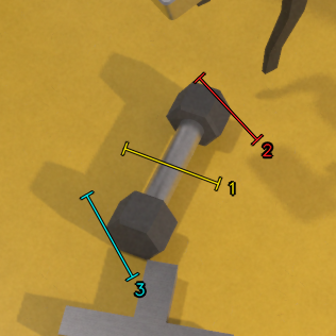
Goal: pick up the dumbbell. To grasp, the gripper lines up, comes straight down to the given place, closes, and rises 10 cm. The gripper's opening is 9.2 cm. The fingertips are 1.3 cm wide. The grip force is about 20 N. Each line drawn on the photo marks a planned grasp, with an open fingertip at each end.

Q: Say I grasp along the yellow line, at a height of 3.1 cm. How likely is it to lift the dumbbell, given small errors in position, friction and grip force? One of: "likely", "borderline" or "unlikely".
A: unlikely
